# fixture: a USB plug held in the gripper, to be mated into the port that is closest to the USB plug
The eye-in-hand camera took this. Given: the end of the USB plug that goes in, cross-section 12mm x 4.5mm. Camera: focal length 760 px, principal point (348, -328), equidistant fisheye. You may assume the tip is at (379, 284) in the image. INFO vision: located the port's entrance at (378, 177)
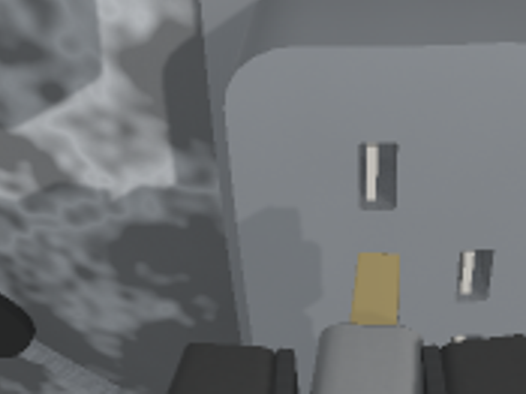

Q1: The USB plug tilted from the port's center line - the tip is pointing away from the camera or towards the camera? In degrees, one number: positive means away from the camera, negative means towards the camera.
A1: -2
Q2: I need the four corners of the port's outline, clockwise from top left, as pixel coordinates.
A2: (359, 143), (397, 142), (396, 209), (359, 210)
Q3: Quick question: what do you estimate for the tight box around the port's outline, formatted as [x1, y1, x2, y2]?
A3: [359, 142, 397, 210]
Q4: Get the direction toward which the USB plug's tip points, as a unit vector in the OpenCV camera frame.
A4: [0.09, -0.08, 0.99]
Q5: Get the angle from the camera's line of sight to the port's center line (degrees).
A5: 41
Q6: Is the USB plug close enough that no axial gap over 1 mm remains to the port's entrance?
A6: no
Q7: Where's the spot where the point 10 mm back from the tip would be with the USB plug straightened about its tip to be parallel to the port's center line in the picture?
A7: (379, 349)
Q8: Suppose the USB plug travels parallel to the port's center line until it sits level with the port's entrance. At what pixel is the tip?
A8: (378, 181)
